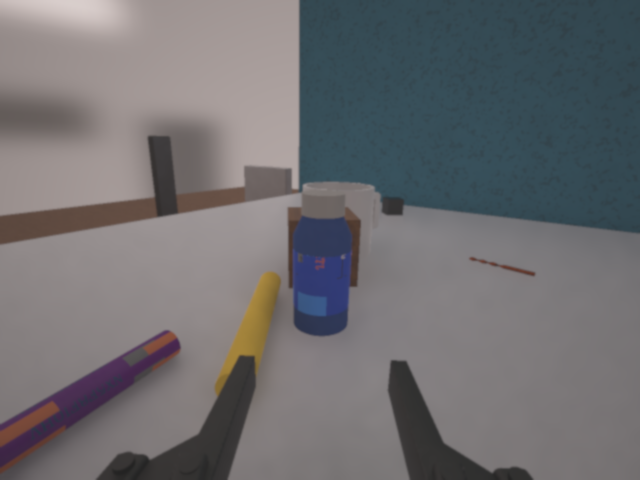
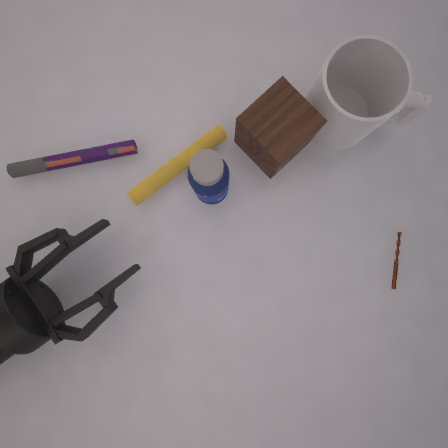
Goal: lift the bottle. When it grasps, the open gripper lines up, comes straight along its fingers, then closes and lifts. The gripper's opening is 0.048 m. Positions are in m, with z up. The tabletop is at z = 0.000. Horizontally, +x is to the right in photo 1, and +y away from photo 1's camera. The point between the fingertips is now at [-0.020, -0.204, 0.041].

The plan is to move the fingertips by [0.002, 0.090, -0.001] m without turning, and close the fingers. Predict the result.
A finger catches its edge, and pushes it aside.

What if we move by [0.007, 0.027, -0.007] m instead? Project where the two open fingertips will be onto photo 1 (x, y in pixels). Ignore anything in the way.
[282, 344] and [390, 348]

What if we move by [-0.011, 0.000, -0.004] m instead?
[226, 379] and [358, 384]

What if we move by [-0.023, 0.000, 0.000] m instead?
[191, 370] and [324, 374]

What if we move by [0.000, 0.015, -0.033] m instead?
[264, 411] and [375, 415]

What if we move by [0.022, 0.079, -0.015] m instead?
[316, 306] and [395, 308]

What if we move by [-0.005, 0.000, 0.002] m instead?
[240, 366] and [374, 371]
